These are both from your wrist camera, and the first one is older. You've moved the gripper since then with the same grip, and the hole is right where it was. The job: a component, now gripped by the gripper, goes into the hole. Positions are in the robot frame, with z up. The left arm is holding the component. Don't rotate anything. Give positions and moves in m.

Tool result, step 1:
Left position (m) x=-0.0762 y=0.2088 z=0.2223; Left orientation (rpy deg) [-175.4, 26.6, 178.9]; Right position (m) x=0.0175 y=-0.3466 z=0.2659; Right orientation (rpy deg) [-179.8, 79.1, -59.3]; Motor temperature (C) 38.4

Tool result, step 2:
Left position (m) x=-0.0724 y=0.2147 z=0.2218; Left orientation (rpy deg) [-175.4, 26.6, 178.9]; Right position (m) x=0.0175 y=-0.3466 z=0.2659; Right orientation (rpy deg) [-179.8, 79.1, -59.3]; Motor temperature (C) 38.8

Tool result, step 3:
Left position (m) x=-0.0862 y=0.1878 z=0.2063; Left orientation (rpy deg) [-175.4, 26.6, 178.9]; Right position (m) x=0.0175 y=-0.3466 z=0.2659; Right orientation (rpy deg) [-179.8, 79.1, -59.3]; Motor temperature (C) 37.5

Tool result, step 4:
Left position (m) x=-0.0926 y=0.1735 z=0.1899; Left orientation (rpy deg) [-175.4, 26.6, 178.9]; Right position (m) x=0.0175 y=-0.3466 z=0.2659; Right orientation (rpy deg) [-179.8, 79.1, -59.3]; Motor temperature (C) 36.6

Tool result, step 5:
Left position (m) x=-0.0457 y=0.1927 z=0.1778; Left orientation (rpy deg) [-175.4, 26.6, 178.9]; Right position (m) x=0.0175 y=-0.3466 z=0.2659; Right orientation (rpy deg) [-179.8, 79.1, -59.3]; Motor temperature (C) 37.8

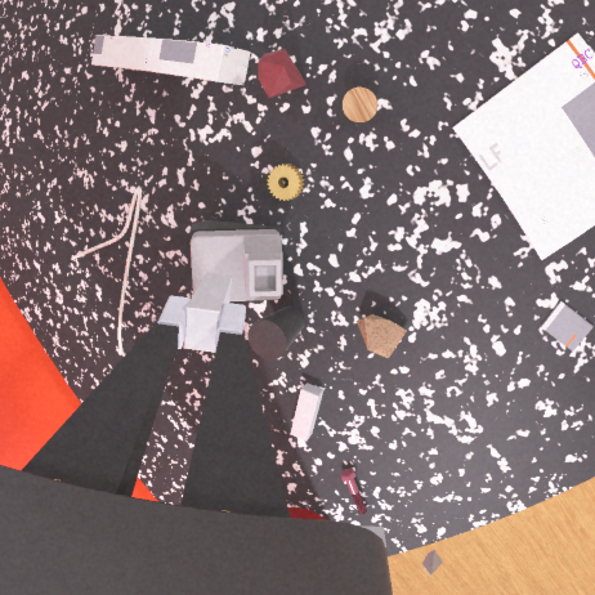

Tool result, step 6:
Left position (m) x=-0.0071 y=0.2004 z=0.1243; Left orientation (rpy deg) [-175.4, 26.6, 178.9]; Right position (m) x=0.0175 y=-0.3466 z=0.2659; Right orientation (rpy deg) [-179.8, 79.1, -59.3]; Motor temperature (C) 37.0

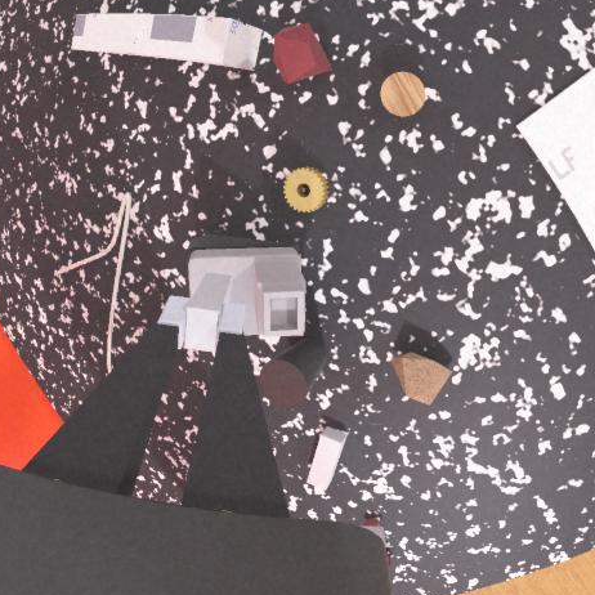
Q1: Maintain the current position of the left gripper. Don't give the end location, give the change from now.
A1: x=0.0000 y=0.0000 z=0.0000
